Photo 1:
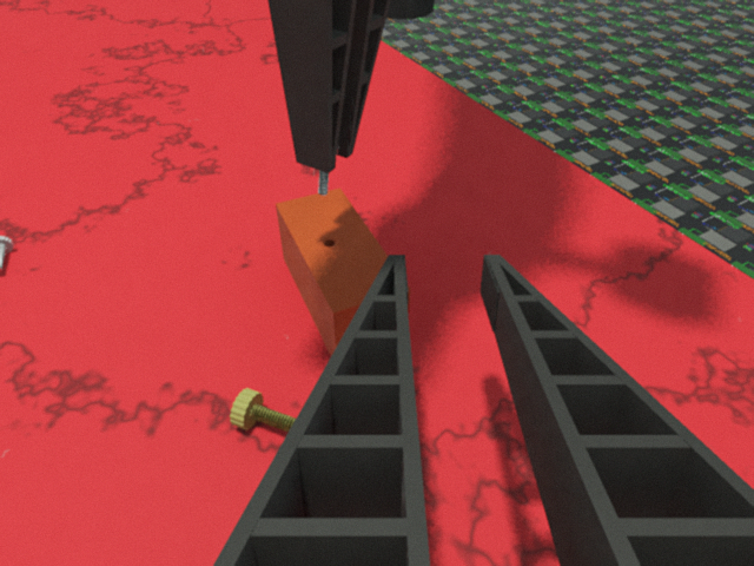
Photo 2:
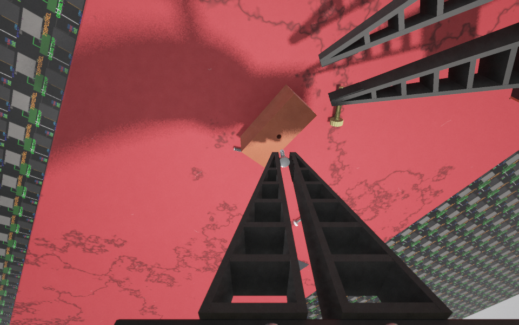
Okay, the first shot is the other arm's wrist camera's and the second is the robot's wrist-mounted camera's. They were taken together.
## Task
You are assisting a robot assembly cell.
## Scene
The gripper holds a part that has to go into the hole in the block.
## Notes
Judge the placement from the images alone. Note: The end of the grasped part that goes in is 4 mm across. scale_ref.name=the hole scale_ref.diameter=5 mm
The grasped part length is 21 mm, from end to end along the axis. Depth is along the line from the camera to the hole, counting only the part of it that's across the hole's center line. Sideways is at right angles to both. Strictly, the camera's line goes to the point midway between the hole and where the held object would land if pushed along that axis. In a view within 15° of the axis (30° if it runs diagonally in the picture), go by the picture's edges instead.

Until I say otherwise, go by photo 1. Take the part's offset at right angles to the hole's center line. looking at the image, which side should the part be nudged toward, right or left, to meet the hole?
right
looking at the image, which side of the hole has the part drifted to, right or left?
left
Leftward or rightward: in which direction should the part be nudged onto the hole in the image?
Rightward
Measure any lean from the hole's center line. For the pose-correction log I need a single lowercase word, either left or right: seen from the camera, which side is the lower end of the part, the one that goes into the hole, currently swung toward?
left
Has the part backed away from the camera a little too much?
Yes
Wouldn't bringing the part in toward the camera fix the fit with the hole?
Yes
